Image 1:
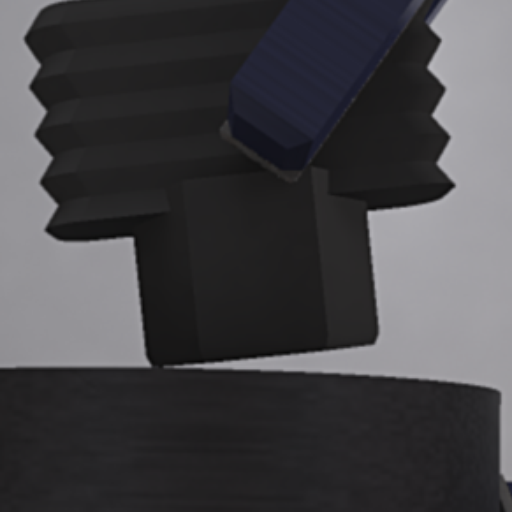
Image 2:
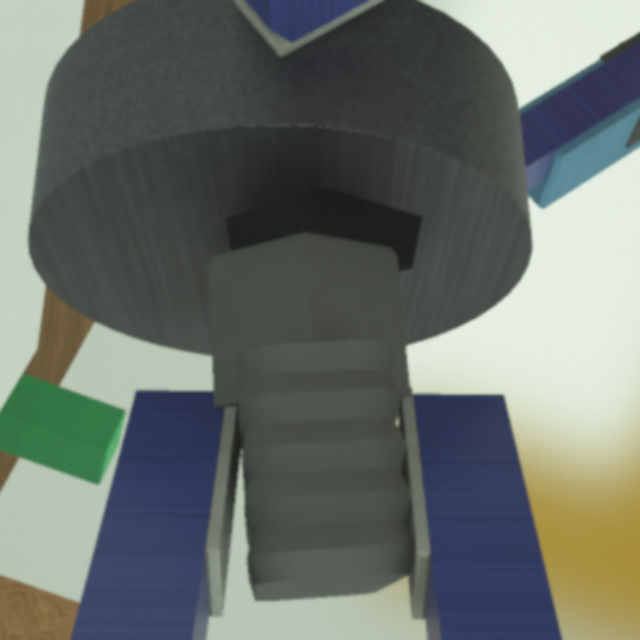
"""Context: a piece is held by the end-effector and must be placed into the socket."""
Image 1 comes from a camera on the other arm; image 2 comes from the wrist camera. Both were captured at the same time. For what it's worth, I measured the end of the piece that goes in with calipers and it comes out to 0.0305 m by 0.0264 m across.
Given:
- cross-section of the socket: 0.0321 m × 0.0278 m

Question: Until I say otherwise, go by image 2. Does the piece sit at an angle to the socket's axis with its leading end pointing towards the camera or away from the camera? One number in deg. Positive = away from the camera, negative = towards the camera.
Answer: -7.4
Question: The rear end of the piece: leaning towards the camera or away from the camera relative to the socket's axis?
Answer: away
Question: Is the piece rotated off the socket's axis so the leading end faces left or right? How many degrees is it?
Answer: left, 3.7 degrees
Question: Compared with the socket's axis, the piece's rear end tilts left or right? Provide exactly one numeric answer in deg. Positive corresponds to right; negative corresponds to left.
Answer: 3.7
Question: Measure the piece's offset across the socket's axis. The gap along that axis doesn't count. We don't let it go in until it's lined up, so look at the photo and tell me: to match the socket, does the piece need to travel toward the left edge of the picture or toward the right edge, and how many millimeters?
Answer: Toward the right edge, 3 mm
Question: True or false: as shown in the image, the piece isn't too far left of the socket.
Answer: False
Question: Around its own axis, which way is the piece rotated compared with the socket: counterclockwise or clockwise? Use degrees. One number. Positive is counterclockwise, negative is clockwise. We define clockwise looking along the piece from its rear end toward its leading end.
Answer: -2.5
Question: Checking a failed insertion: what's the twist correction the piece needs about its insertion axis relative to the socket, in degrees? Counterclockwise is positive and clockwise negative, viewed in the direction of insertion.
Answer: 2.5°
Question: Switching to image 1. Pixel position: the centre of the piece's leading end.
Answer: (263, 356)
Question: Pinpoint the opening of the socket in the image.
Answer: (262, 388)
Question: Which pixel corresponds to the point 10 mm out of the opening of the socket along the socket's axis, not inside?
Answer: (264, 309)
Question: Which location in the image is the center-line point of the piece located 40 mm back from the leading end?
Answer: (231, 48)
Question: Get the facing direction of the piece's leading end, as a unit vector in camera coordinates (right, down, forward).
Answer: [0.10, 0.99, 0.02]
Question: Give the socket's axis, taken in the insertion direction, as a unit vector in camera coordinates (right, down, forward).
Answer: [-0.02, 1.00, -0.05]
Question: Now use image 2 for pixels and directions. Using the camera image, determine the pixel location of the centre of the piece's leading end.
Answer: (300, 269)
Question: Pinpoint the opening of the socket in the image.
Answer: (323, 244)
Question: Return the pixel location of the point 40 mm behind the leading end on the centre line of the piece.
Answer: (320, 547)
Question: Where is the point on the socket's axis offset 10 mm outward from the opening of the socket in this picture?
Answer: (324, 305)
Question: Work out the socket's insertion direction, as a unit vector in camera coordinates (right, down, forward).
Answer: [-0.01, -0.91, 0.42]
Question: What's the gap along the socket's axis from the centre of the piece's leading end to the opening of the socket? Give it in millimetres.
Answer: 4 mm
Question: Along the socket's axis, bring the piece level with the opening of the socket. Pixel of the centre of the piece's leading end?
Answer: (300, 243)
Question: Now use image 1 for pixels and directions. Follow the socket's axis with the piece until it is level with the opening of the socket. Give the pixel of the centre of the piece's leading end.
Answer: (262, 389)
